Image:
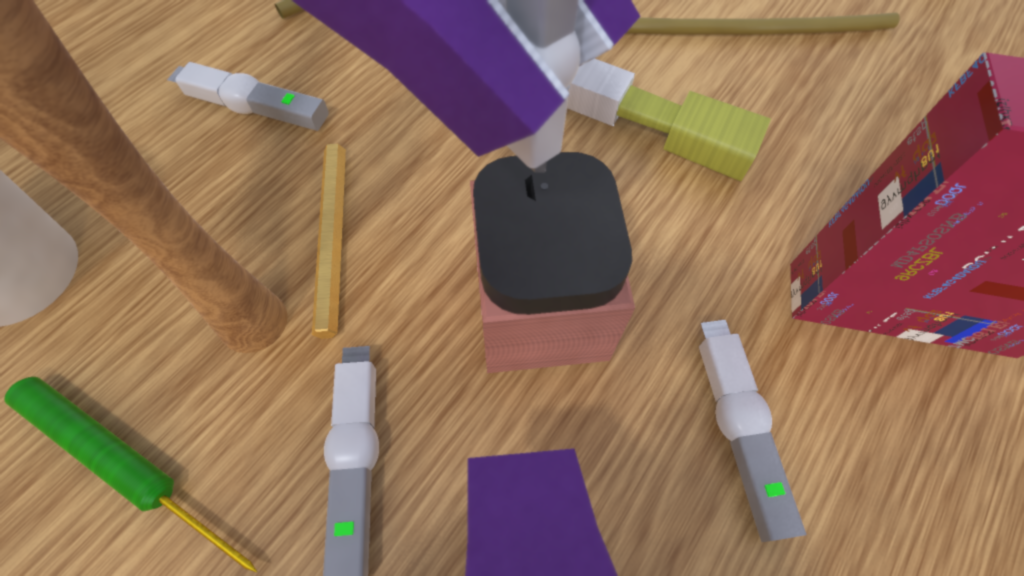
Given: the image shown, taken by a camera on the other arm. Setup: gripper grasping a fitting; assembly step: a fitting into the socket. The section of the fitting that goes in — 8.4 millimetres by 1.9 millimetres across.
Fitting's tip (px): (530, 163)
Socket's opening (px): (529, 187)
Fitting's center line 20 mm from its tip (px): (535, 98)
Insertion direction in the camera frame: [-0.02, 0.46, 0.89]
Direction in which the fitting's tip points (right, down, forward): [-0.03, 0.46, 0.89]
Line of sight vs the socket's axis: 37°
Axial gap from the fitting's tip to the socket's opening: 20.4 mm
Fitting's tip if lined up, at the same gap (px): (533, 135)
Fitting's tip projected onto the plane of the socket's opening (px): (527, 213)
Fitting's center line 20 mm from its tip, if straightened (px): (534, 98)
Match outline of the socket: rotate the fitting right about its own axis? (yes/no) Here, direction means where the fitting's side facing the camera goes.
No
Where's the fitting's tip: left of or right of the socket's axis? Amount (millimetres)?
0.2 mm left
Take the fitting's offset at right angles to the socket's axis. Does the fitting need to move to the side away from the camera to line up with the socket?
Yes
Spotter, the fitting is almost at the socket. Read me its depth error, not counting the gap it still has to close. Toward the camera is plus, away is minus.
+8.3 mm
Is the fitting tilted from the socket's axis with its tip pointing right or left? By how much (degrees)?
0°
